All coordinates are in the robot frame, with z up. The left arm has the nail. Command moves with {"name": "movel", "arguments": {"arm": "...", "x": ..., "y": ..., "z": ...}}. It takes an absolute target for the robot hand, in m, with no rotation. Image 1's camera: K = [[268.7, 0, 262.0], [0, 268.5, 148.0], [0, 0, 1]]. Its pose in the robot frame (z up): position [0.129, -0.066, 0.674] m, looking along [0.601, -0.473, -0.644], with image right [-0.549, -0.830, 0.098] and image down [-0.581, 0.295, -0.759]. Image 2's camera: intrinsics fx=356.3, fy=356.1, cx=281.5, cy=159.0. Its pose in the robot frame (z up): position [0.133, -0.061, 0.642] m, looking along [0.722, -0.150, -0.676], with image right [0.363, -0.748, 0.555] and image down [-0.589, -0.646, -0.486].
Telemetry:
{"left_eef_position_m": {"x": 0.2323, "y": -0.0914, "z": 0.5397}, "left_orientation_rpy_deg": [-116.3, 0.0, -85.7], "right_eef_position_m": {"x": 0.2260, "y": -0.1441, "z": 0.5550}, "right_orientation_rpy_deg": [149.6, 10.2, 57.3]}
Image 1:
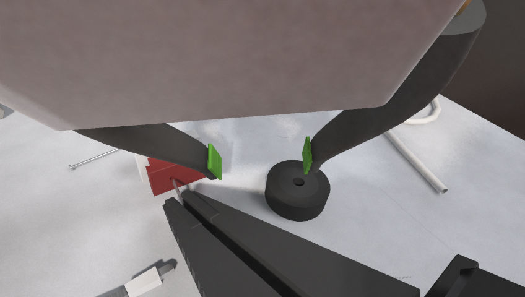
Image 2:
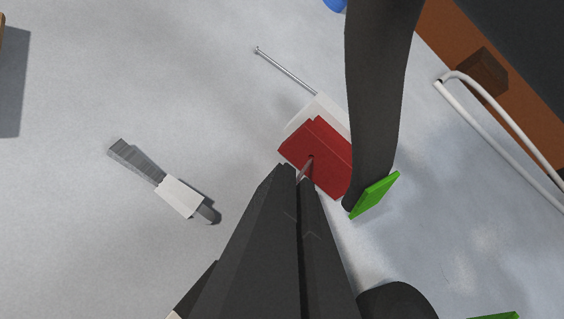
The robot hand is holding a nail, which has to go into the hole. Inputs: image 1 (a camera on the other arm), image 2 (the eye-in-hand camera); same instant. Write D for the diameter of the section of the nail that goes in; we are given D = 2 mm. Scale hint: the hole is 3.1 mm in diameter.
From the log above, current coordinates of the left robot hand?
{"x": 0.2323, "y": -0.0914, "z": 0.5397}
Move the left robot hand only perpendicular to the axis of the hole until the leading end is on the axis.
{"name": "movel", "arguments": {"arm": "left", "x": 0.2323, "y": -0.0914, "z": 0.5383}}
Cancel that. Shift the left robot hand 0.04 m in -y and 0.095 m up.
{"name": "movel", "arguments": {"arm": "left", "x": 0.2323, "y": -0.1314, "z": 0.6347}}
